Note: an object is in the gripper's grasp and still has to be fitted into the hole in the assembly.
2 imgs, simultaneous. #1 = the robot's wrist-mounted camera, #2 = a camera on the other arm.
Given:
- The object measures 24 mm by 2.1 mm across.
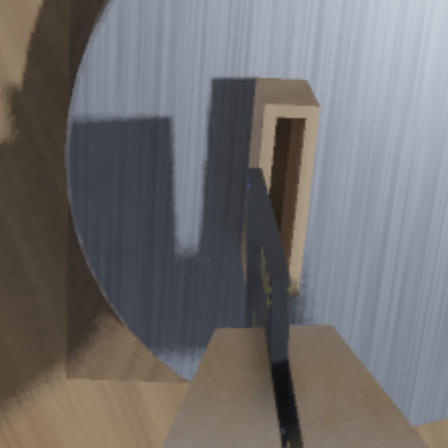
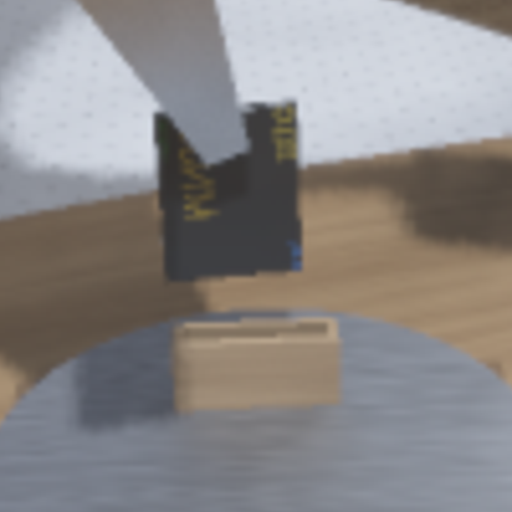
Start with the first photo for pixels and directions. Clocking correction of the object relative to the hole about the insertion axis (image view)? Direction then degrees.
CW 5 deg
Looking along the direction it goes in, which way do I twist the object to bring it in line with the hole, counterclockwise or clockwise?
Twist it 5° clockwise.
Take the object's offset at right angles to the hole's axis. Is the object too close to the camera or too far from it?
Too far
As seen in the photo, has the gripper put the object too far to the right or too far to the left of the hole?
It has put it too far to the left.
